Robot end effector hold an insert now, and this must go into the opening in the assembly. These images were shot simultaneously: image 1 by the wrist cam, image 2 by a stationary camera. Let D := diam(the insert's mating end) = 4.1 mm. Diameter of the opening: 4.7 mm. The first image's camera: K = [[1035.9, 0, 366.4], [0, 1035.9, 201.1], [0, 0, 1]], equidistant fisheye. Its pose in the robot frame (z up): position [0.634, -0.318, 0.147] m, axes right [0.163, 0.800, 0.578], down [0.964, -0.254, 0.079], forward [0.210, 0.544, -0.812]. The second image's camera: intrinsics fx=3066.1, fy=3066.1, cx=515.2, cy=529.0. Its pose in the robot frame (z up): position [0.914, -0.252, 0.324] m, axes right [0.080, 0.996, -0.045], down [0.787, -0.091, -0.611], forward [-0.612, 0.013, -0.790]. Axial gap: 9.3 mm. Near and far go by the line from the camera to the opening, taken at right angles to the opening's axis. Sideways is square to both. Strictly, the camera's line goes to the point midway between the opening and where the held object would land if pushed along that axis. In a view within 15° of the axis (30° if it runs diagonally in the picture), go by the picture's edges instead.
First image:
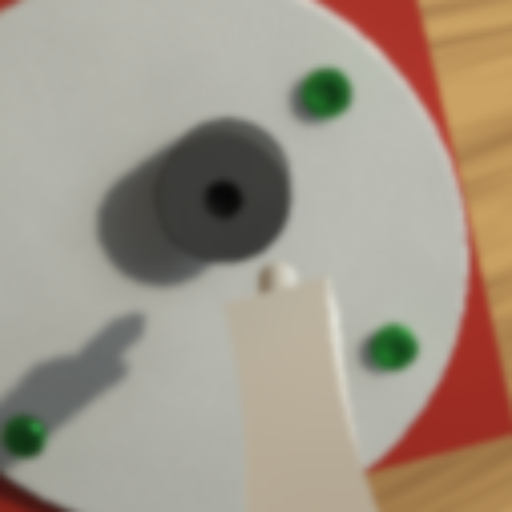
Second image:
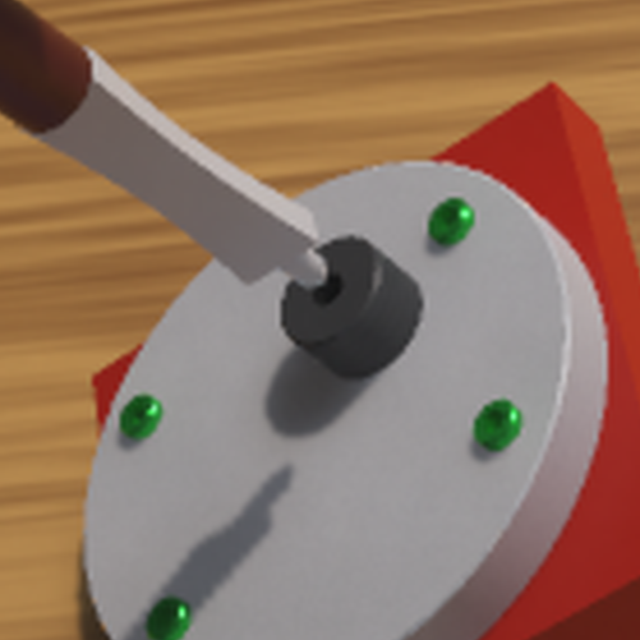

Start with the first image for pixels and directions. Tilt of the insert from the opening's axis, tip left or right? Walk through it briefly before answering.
Tip at [275, 273]
30 mm back along its center line: [300, 436]
If it were straight, that would be at [272, 394]
The difference has a component of 33.8 px right
At about 12.5 px/mm, that's 33.8 / 12.5 = 2.7 mm
Its back end leans asin(2.7 / 30) = 5° that way, so its tip points left
=> left

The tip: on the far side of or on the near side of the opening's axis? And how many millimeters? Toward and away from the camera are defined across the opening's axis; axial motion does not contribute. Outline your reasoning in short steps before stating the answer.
The first image: tip at [275, 273], opening at [223, 199]
The second image: tip at [318, 276], opening at [328, 289]
Let g be the gap along the axis, d the offset away from the first image's camera, and s the offset to the right in the first image
s ≈ 6.8 mm
In the first image it looks 6.3 mm out along the axis: 0.26 g + 0.96 d - 0.11 s = 6.3
In the second image it looks 1.9 mm out along the axis: 0.77 g - 0.4 d - 0.5 s = 1.9
Solving: g = 9.4 mm, d = 4.8 mm
=> far side, 4.8 mm

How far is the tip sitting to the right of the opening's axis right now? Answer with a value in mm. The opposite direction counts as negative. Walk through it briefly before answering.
Tip at [275, 273], opening at [223, 199]
Gap along the axis ≈ 9.3 mm
Pushed straight in, it lands at [276, 247]
Its miss has a component of 59.3 px right
Scale that way ≈ 8.76 px/mm
Offset = 59.3 / 8.76 = 6.8 mm
=> +6.8

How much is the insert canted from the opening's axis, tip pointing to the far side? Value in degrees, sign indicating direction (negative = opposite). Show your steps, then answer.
If it were straight, the insert would be seen about 19° from end-on
It's seen about 26° from end-on
Its back end leans 26 - 19 = 7° to the far side, so its tip points to the near side
=> -7
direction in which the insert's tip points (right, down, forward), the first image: [-0.14, -0.38, 0.91]
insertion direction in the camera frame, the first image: [-0.07, -0.25, 0.96]
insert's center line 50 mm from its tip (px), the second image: [60, 93]
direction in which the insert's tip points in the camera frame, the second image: [0.50, 0.33, 0.80]
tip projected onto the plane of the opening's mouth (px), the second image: [364, 313]
